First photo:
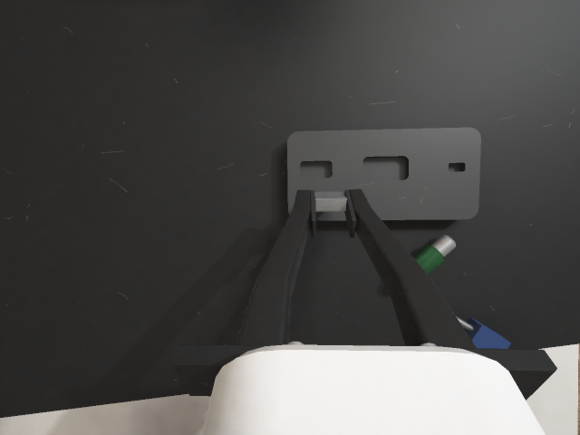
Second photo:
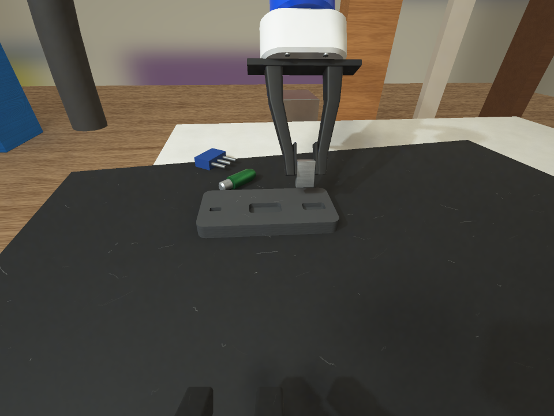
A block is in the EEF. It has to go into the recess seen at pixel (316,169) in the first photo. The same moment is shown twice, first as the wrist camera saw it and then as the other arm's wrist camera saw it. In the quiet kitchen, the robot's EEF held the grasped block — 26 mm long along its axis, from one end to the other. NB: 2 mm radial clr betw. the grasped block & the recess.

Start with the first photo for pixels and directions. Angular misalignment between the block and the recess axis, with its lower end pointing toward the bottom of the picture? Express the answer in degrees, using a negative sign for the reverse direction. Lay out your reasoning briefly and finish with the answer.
Lower end at (327, 197)
20 mm back along its center line: (330, 203)
If it were straight, that would be at (330, 197)
The difference has a component of 5.2 px toward the bottom of the picture
At about 1.75 px/mm, that's 5.2 / 1.75 = 3.0 mm
Its rear end leans asin(3.0 / 20) = 9° that way, so its lower end points toward the top of the picture
Answer: -9
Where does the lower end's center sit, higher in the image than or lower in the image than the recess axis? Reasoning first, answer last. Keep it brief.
Lower end at (327, 197), recess at (316, 169)
Gap along the axis ≈ 11.1 mm
Pushed straight in, it lands at (326, 197)
Its miss has a component of 27.6 px toward the bottom of the picture
Scale that way ≈ 1.48 px/mm
Offset = 27.6 / 1.48 = 18.6 mm
Answer: lower
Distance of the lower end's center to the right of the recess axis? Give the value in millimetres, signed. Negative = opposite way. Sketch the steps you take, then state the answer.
Lower end at (327, 197), recess at (316, 169)
Gap along the axis ≈ 11.1 mm
Pushed straight in, it lands at (326, 197)
Its miss has a component of 10.2 px to the right
Scale that way ≈ 1.48 px/mm
Offset = 10.2 / 1.48 = 6.9 mm
Answer: 6.9
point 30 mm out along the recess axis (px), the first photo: (318, 165)
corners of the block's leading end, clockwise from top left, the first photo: (314, 192), (340, 192), (340, 202), (314, 202)
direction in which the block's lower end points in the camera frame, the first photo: [0.05, -0.22, 0.97]
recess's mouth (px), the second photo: (313, 206)
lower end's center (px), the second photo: (304, 186)
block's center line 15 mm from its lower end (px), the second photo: (305, 171)
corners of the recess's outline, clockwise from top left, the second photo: (301, 203), (323, 202), (326, 209), (303, 209)
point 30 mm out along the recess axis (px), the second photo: (317, 178)
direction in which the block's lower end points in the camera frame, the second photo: [-0.01, 0.90, 0.43]
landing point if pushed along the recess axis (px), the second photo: (303, 195)
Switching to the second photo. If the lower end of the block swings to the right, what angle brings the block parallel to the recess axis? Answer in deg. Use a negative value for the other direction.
-2
